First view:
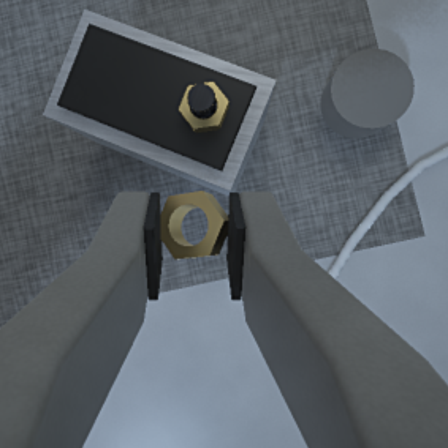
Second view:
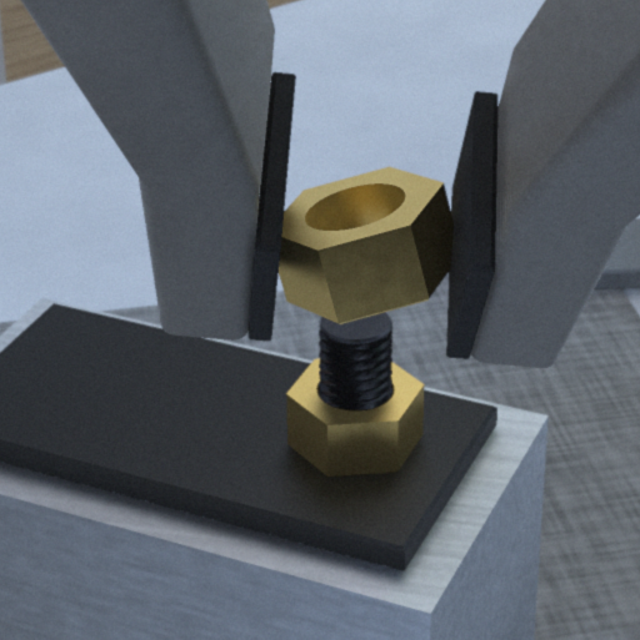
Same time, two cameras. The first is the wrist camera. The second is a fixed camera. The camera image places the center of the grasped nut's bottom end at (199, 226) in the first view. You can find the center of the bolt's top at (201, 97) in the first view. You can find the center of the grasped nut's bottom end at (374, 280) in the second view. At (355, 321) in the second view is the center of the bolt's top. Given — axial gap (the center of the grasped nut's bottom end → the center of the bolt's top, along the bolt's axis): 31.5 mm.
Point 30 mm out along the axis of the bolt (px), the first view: (191, 67)
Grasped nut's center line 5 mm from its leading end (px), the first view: (193, 225)
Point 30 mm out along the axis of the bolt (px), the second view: (355, 112)
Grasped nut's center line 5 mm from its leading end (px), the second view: (363, 237)
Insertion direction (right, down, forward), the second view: [0.00, 0.87, 0.50]
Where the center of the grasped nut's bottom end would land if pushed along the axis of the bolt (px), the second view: (373, 526)
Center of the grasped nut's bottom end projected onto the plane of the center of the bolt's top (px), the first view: (207, 224)

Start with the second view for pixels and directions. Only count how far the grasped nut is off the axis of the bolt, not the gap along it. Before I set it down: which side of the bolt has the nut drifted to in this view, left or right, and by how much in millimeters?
Right, 2.2 millimeters

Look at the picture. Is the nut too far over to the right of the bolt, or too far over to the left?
right

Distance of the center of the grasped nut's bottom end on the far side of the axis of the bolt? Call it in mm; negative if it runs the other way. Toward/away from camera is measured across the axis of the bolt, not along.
-43.4

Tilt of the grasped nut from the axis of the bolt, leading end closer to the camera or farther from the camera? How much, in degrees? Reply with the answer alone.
4 degrees closer

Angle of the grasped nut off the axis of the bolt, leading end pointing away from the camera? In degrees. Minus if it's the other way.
-4

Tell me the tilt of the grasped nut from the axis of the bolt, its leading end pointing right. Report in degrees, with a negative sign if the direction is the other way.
14
